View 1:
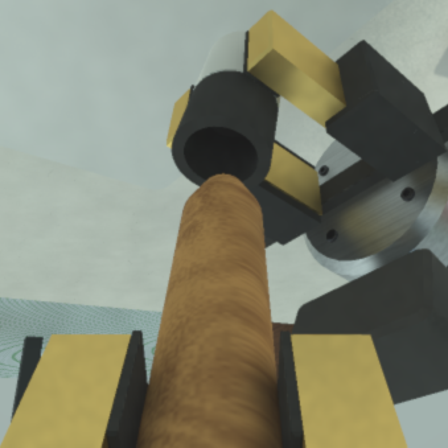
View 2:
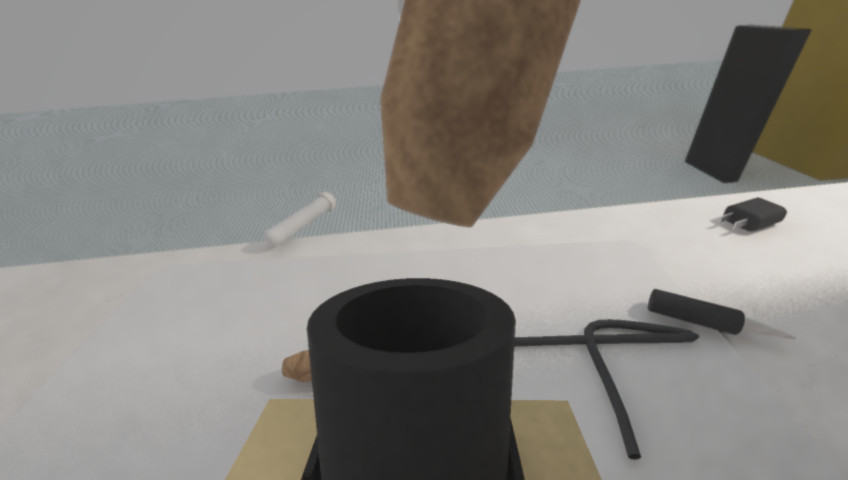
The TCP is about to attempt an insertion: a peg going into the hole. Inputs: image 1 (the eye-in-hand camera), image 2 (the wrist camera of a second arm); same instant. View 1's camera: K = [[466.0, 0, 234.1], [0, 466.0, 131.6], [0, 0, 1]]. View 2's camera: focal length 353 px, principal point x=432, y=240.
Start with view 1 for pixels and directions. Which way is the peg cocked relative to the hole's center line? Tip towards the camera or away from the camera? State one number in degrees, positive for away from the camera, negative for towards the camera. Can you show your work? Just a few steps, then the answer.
If it were straight, the peg would be seen about 46° from end-on
It's seen about 30° from end-on
Its back end leans 46 - 30 = 16° towards the camera, so its tip points away from the camera
Final answer: 16
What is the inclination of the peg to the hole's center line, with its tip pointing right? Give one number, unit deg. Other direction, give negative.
-5
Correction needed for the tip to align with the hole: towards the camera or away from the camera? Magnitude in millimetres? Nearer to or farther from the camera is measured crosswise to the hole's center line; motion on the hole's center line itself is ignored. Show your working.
View 1: tip at x=223, y=193, hole at x=220, y=156
View 2: tip at x=430, y=213, hole at x=412, y=312
Let g be the gap along the axis, d the offset away from view 1's camera, and s the offset to the right in view 1
s ≈ 3.2 mm
In view 1 it looks 8.6 mm out along the axis: 0.67 g + 0.75 d - 0.01 s = 8.6
In view 2 it looks 12.0 mm out along the axis: 0.91 g - 0.18 d - 0.39 s = 12.0
Solving: g = 14.3 mm, d = -1.3 mm
Final answer: 1.3 mm away
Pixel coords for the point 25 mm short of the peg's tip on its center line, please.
x=220, y=256
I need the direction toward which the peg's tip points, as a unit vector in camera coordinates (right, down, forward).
[0.00, -0.39, 0.92]
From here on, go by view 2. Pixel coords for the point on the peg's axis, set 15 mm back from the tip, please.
x=466, y=90
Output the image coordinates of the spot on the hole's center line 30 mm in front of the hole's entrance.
x=408, y=81
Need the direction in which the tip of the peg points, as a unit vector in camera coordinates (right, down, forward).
[-0.28, 0.94, 0.18]
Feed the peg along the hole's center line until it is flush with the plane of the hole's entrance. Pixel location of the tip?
x=430, y=319
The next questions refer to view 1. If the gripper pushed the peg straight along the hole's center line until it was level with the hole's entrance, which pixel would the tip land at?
x=232, y=156
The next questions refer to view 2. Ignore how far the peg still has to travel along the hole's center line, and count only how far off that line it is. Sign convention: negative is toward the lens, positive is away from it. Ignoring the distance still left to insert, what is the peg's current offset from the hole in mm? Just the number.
-2.3
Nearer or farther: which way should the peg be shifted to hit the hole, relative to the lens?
Farther
